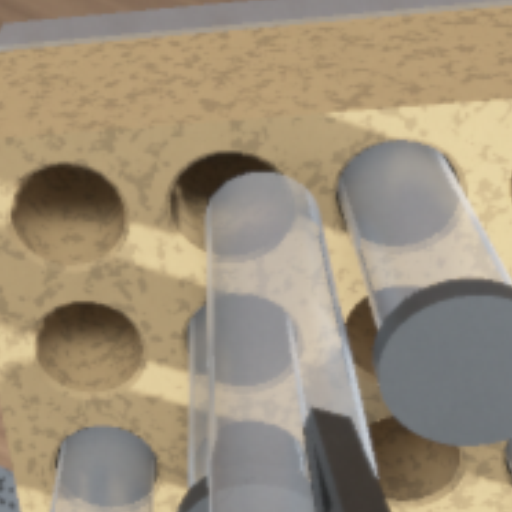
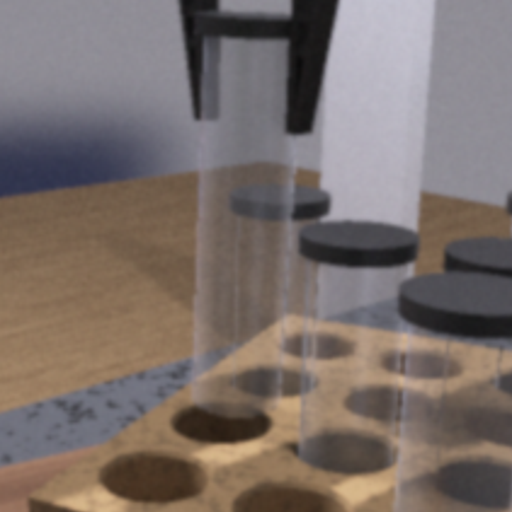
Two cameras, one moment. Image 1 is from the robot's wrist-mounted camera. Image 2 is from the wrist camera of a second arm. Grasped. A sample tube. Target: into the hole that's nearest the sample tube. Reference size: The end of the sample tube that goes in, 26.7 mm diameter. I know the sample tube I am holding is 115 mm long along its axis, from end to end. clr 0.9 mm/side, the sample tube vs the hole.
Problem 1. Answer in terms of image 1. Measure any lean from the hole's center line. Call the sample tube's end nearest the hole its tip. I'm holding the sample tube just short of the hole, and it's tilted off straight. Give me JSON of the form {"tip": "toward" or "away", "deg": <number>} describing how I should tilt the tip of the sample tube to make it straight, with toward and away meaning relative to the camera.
{"tip": "away", "deg": 1.7}
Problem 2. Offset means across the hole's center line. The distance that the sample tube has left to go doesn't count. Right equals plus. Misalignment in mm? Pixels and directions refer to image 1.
7.5 mm
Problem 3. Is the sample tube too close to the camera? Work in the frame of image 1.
No.
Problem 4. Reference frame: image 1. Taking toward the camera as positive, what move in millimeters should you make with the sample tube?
1.4 mm
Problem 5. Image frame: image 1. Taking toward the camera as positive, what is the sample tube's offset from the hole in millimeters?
-1.4 mm
